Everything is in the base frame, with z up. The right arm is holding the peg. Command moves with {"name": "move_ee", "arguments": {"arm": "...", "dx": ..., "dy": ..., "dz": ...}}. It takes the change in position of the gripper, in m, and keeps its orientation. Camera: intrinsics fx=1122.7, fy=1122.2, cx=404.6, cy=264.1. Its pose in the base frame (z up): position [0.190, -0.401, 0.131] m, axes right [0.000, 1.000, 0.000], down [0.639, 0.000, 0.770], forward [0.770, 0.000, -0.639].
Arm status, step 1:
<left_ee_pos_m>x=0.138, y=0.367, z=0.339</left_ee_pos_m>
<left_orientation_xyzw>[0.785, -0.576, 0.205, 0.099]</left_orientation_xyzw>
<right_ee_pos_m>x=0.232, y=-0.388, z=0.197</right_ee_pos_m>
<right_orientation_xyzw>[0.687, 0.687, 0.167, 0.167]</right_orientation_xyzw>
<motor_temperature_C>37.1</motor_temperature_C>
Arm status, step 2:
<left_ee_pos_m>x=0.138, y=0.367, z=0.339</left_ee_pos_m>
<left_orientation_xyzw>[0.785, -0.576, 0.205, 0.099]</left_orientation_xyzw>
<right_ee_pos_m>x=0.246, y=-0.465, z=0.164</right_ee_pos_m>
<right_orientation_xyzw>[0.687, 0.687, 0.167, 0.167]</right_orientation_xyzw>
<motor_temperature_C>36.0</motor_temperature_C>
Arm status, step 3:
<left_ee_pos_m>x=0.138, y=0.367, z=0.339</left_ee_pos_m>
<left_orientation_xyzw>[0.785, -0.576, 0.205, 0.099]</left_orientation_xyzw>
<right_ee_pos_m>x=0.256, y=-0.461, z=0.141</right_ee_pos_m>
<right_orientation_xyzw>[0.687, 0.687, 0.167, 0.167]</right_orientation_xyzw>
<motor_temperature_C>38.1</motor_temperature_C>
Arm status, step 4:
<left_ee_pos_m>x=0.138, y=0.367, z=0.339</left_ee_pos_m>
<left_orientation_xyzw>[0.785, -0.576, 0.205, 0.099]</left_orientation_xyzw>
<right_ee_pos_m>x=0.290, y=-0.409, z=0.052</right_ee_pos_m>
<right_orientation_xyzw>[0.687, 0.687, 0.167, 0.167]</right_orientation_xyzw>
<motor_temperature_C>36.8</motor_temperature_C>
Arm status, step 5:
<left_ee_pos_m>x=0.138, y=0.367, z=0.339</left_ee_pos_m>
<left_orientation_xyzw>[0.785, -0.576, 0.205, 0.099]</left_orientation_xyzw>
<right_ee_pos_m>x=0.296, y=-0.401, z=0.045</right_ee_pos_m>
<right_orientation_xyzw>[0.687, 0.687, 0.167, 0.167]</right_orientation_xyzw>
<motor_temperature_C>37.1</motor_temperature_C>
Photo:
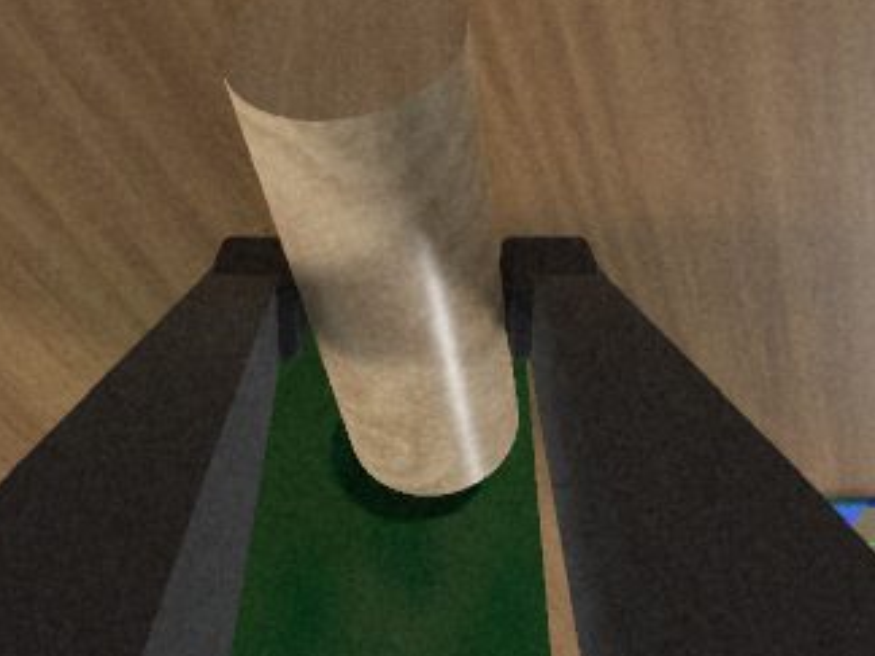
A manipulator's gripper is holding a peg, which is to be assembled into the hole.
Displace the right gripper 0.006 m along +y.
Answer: {"name": "move_ee", "arguments": {"arm": "right", "dx": 0.000, "dy": 0.006, "dz": 0.000}}

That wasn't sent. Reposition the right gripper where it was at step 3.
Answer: {"name": "move_ee", "arguments": {"arm": "right", "dx": -0.040, "dy": -0.060, "dz": 0.096}}

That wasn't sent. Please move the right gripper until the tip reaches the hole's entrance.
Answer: {"name": "move_ee", "arguments": {"arm": "right", "dx": 0.017, "dy": -0.003, "dz": -0.006}}
